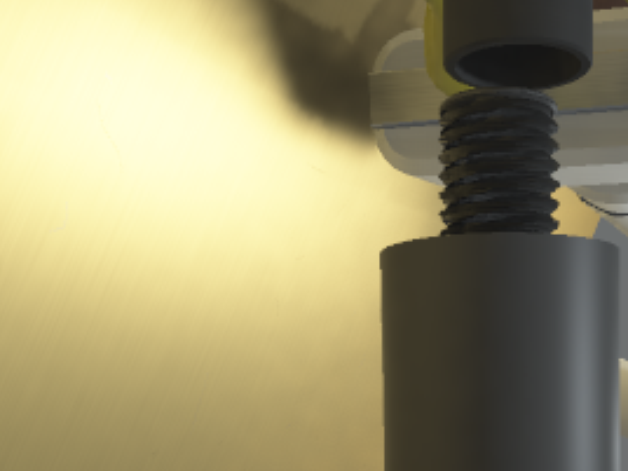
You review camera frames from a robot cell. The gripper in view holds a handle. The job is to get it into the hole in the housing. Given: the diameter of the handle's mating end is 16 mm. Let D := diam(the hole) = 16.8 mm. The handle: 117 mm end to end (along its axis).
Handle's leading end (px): [498, 105]
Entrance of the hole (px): [518, 68]
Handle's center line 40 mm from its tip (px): [501, 411]
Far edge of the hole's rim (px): [517, 89]
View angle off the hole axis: 70.0 degrees
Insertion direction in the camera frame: [-0.01, -1.00, 0.05]
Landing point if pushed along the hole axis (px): [497, 64]
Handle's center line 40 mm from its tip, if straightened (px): [501, 411]
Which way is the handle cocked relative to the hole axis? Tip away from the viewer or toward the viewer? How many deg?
0.0 degrees
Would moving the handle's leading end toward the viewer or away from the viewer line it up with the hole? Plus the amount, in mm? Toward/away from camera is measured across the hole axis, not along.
Away, 1.6 mm
